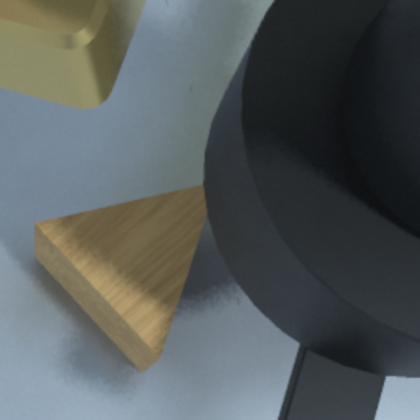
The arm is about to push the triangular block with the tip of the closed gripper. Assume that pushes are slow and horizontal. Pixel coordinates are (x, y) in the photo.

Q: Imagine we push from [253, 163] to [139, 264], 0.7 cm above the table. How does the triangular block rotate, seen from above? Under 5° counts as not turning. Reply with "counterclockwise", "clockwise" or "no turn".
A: no turn
